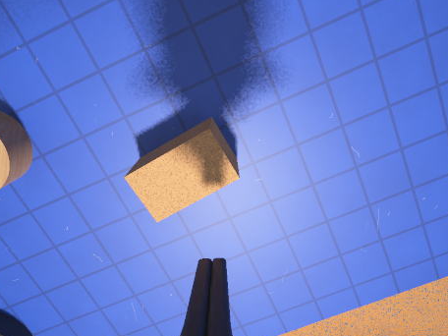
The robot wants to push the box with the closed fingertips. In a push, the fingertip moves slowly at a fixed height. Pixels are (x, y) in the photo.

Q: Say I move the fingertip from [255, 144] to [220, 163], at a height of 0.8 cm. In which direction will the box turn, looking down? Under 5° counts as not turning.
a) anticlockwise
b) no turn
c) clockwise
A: c
